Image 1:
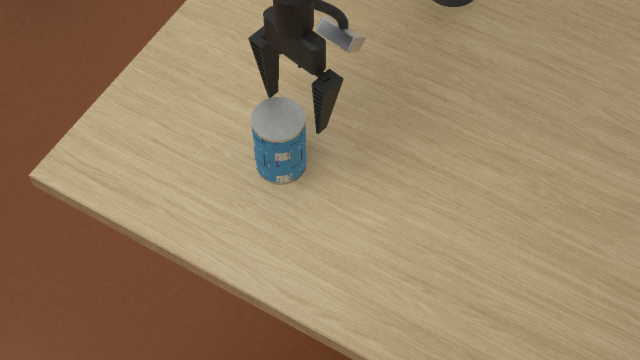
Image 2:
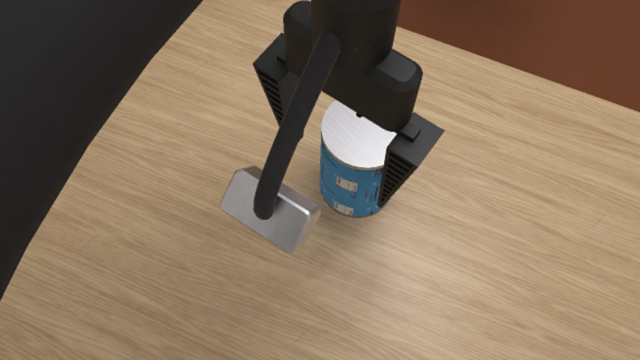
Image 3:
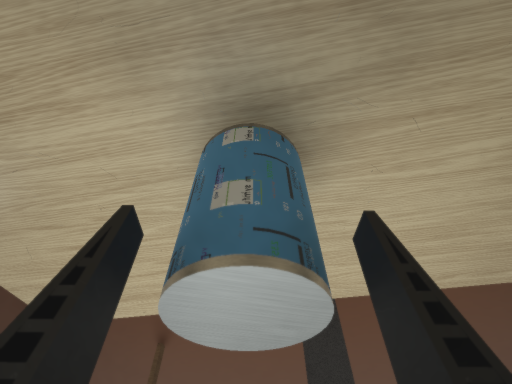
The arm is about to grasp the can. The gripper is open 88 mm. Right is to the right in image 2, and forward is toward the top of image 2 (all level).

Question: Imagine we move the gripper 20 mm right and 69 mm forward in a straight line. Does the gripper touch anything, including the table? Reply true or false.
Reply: true
